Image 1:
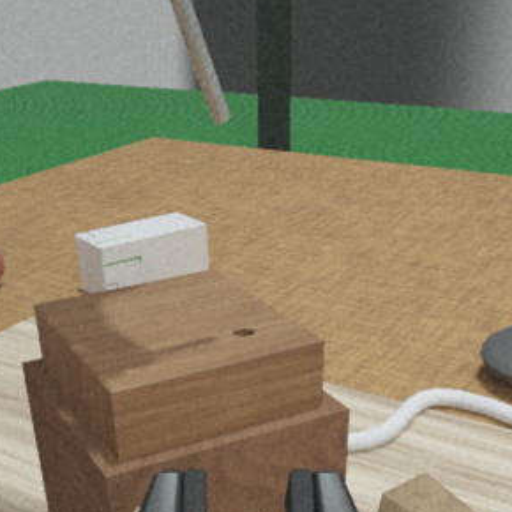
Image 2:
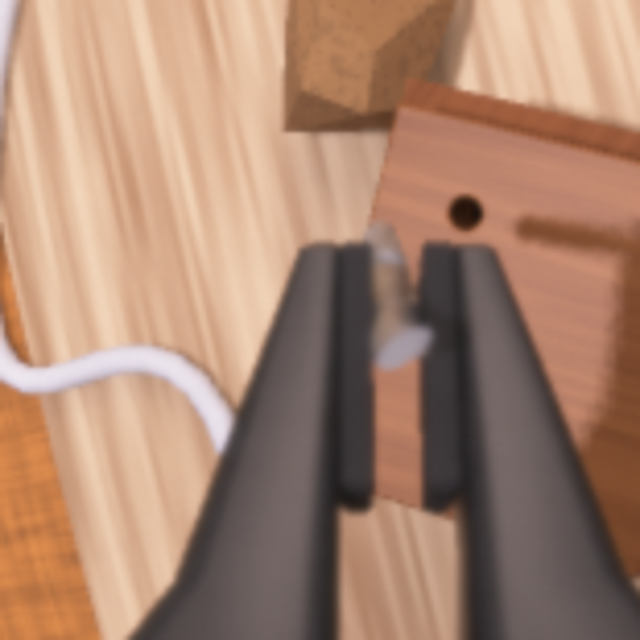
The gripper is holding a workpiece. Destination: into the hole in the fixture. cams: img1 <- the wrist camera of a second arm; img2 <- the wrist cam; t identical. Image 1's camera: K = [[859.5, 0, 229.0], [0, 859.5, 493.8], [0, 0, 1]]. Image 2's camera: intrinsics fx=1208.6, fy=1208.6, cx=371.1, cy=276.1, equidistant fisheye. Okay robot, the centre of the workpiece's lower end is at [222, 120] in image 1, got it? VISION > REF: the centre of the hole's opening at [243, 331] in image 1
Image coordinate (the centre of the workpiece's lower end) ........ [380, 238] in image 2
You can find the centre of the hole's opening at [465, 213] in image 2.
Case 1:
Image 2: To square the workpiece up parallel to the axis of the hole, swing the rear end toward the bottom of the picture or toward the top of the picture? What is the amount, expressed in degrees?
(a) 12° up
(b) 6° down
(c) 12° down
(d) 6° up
d

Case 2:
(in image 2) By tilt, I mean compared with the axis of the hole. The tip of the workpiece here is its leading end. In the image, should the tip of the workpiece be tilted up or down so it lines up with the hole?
down

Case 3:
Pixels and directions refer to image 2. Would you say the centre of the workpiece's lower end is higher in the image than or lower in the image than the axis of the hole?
Lower

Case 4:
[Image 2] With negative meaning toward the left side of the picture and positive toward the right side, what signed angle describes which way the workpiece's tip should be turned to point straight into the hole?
+19°

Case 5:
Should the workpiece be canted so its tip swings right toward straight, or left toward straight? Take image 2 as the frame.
Right

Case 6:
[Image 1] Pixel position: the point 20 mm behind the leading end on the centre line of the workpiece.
[185, 16]

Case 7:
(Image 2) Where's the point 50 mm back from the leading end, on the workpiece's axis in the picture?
[399, 325]

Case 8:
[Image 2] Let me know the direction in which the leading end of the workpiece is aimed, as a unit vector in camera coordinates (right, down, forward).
[-0.02, -0.14, 0.99]

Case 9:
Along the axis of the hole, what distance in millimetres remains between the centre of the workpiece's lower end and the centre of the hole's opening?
45.1 mm

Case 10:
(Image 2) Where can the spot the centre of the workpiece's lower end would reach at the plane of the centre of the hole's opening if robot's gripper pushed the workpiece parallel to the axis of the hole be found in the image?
[477, 234]

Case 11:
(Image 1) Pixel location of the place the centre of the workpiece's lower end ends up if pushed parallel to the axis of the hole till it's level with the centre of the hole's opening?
[229, 330]

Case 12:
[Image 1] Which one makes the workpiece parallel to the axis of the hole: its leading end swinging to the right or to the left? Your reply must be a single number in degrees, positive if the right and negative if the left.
-18
